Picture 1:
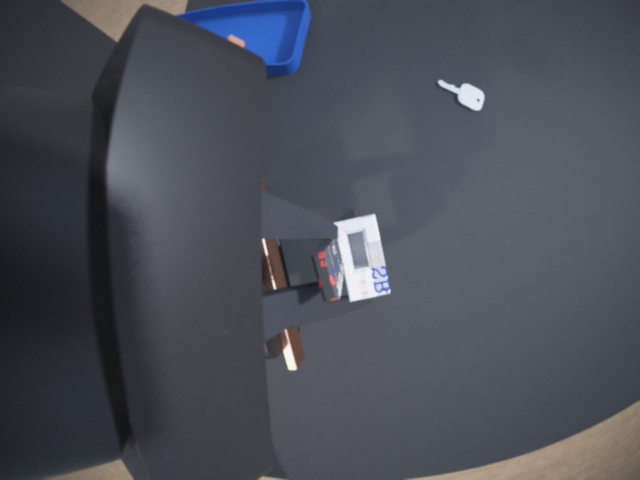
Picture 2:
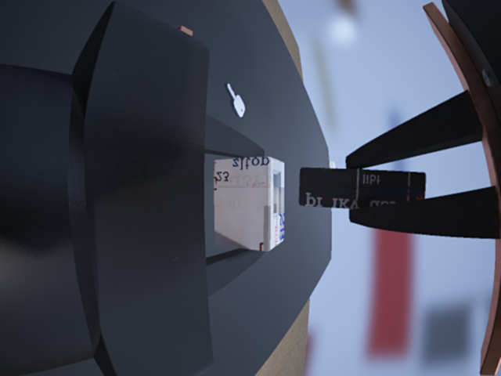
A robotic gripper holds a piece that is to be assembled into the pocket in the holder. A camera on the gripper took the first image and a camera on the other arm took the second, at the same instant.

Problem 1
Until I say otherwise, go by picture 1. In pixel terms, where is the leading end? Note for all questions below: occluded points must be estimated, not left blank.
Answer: (335, 251)
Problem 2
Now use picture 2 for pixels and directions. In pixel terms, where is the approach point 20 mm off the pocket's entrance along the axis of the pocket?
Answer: (318, 194)
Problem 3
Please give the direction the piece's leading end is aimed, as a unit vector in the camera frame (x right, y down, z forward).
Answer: [-0.90, -0.05, 0.43]
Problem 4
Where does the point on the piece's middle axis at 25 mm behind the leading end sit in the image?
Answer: (359, 189)
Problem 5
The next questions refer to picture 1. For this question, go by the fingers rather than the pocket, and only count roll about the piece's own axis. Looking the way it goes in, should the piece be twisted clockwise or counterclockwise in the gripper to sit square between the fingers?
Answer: It should be twisted clockwise in the gripper.
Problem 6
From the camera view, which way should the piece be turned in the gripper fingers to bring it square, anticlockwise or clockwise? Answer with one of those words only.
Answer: clockwise
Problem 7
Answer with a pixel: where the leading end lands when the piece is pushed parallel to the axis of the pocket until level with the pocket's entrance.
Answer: (337, 248)
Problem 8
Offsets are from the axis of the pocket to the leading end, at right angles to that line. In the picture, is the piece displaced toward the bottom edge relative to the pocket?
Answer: No
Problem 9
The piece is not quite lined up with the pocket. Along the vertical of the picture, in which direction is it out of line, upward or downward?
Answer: Upward
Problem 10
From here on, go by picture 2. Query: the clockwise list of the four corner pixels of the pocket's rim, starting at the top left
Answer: (274, 173), (279, 174), (279, 212), (274, 214)
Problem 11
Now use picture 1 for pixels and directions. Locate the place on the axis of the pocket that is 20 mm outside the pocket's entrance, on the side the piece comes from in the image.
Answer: (358, 255)
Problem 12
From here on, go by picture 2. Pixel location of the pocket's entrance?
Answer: (277, 193)
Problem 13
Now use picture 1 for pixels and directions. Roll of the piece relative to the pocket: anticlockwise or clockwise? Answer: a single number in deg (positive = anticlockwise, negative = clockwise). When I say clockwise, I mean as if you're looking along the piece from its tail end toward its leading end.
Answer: 3
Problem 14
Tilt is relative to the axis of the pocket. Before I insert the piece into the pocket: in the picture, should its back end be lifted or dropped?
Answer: Lifted
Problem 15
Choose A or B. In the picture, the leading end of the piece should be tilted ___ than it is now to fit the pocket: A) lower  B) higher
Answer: A
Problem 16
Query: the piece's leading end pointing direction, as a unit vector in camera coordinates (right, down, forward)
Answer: [0.11, -0.11, 0.99]
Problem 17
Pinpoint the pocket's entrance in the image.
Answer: (358, 250)
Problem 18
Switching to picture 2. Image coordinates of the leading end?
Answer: (300, 186)
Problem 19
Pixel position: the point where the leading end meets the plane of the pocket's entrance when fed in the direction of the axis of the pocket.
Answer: (269, 186)
